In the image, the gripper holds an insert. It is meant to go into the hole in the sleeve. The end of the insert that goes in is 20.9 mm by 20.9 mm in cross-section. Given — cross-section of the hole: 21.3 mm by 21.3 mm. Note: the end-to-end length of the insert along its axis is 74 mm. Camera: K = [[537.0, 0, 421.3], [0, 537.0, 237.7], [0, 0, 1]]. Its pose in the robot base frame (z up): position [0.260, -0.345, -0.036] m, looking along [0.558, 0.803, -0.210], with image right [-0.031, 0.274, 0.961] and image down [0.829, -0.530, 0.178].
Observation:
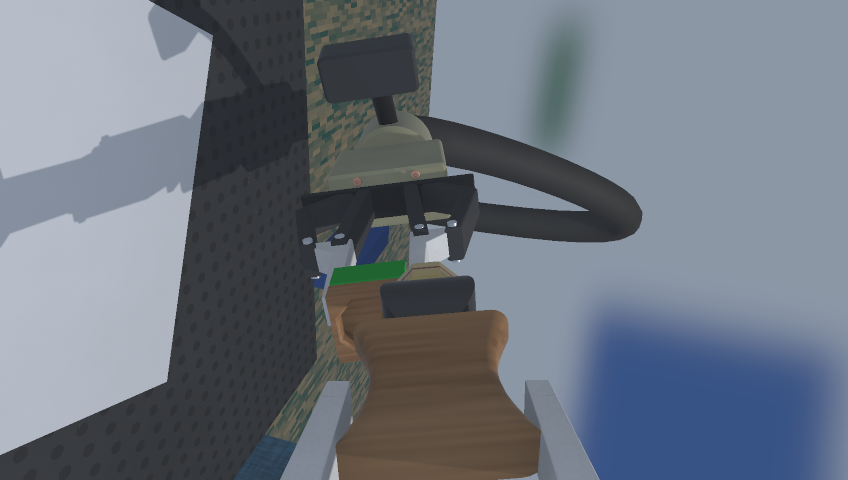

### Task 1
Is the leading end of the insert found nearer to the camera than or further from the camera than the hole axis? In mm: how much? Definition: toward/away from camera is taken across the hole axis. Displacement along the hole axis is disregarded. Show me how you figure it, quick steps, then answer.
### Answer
Tip at (428,289), hole at (370,326)
Gap along the axis ≈ 1.7 mm
Pushed straight in, it lands at (428,286)
Its miss has a component of 42.8 px nearer to the camera
Scale that way ≈ 2.54 px/mm
Offset = 42.8 / 2.54 = 16.9 mm
Answer: Nearer, 16.9 mm
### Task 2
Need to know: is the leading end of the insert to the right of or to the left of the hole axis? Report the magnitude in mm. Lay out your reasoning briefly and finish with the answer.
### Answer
Tip at (428,289), hole at (370,326)
Gap along the axis ≈ 1.7 mm
Pushed straight in, it lands at (428,286)
Its miss has a component of 55.2 px to the right
Scale that way ≈ 2.93 px/mm
Offset = 55.2 / 2.93 = 18.8 mm
Answer: Right, 18.8 mm
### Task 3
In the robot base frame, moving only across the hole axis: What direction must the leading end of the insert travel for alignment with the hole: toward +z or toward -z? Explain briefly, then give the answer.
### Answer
Move to the right ≈ -18.8 mm, along [0.03, 0.27, 0.96]
Move further from the camera ≈ 16.8 mm, along [0.98, -0.19, 0.02]
z: -18.8 × 0.96 + 16.8 × 0.02 = -17.7 mm
Answer: -z
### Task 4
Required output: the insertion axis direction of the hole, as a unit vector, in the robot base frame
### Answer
[0.19, 0.94, -0.27]
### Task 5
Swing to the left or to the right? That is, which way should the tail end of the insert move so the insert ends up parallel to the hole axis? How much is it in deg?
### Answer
0 degrees
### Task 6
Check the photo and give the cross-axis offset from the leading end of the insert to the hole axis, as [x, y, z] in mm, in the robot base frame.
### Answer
[15.9, -8.3, -17.8]
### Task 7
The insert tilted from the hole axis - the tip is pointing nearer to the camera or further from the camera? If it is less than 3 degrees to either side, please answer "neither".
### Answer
neither
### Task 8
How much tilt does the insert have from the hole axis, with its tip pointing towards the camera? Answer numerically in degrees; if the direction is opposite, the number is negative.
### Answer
-1
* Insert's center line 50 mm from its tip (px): (434,383)
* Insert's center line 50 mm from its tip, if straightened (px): (432,386)
